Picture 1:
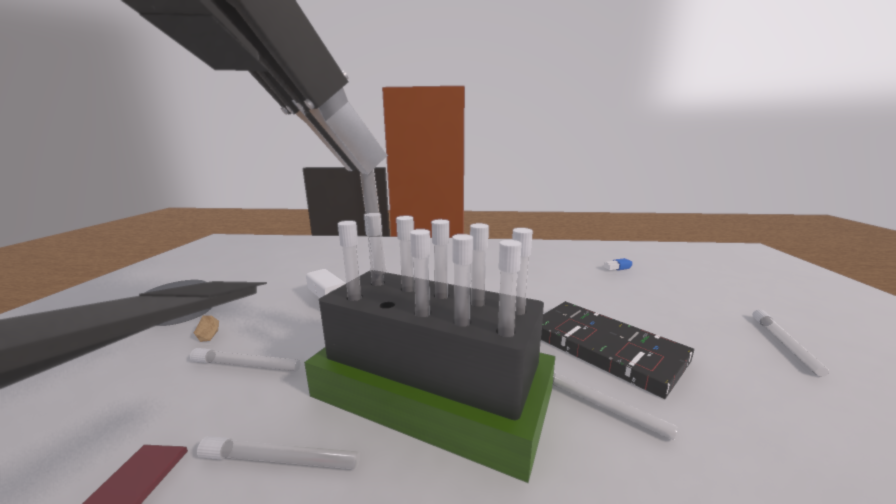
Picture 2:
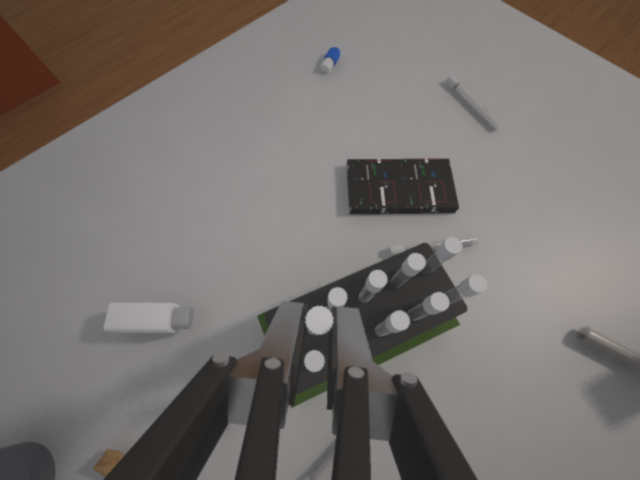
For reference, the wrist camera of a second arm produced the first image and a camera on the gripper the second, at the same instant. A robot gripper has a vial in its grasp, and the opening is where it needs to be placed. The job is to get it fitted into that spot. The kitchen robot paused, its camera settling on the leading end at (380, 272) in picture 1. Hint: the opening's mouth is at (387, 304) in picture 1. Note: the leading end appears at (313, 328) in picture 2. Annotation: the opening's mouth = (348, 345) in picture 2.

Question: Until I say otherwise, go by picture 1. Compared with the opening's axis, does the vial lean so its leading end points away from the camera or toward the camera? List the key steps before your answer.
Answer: If it were straight, the vial would be seen about 68° from end-on
It's seen about 65° from end-on
Its tail end leans 68 - 65 = 3° toward the camera, so its leading end points away from the camera
So: away

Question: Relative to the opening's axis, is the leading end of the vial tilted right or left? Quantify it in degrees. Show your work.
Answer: Leading end at (380, 272)
50 mm back along its center line: (370, 200)
If it were straight, that would be at (374, 199)
The difference has a component of 4.1 px left
At about 1.61 px/mm, that's 4.1 / 1.61 = 2.5 mm
Its tail end leans asin(2.5 / 50) = 3° that way, so its leading end points right
So: right, 3°

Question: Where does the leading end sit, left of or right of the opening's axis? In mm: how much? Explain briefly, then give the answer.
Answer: Leading end at (380, 272), opening at (387, 304)
Gap along the axis ≈ 12.0 mm
Pushed straight in, it lands at (381, 288)
Its miss has a component of 4.3 px left
Scale that way ≈ 1.54 px/mm
Offset = 4.3 / 1.54 = 2.8 mm
So: left, 2.8 mm

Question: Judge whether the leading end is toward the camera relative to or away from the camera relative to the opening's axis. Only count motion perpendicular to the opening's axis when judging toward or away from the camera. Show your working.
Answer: Leading end at (380, 272), opening at (387, 304)
Gap along the axis ≈ 12.0 mm
Pushed straight in, it lands at (381, 288)
Its miss has a component of 16.9 px away from the camera
Scale that way ≈ 0.65 px/mm
Offset = 16.9 / 0.65 = 26.0 mm
So: away

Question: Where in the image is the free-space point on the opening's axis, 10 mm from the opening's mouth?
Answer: (386, 290)

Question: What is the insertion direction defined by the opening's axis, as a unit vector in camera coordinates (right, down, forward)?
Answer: [0.01, 0.95, 0.32]

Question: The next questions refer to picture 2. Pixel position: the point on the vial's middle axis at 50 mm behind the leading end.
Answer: (316, 324)

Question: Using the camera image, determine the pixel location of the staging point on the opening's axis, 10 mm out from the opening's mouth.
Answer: (350, 344)

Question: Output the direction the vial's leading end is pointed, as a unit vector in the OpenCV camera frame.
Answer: [-0.04, 0.29, 0.96]

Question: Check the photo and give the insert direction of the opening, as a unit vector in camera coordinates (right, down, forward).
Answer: [-0.01, 0.36, 0.93]

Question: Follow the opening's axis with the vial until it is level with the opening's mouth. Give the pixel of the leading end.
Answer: (313, 330)

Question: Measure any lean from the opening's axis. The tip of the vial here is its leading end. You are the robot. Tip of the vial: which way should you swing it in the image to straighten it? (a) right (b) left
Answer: a

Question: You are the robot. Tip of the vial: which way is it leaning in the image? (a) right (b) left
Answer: b

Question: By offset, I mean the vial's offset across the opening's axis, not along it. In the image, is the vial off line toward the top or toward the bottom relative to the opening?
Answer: Toward the top

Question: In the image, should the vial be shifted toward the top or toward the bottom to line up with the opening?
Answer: Toward the bottom
